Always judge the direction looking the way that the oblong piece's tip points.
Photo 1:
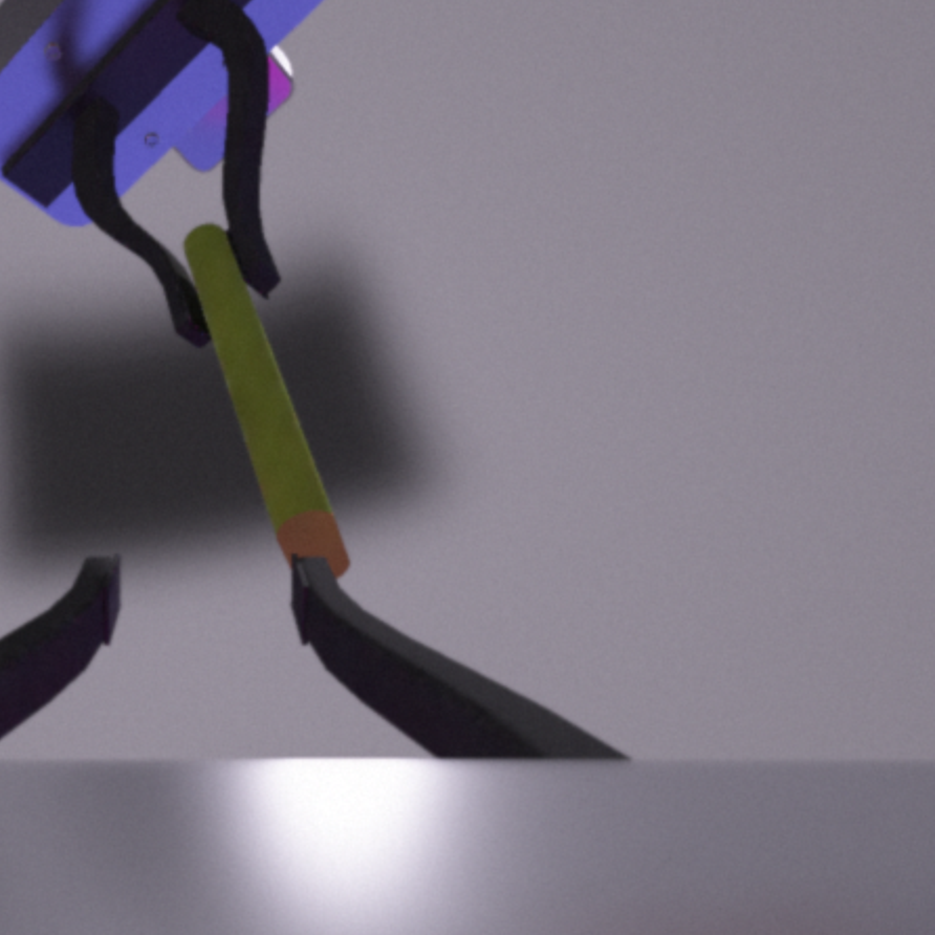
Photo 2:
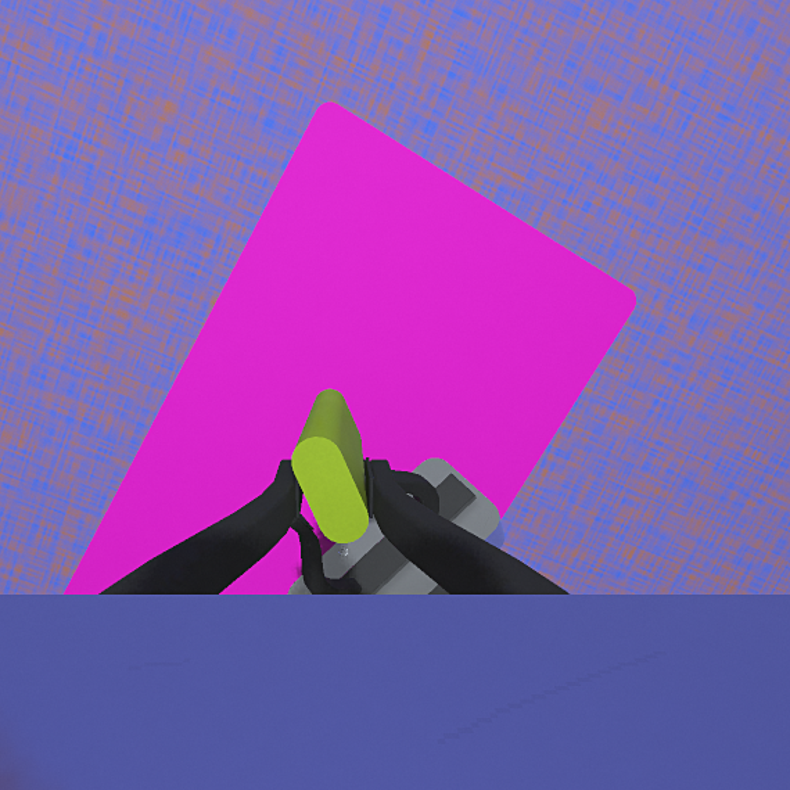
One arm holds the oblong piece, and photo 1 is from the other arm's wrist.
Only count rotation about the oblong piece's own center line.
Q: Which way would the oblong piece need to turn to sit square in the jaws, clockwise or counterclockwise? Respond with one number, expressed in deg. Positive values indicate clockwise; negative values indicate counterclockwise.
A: 24
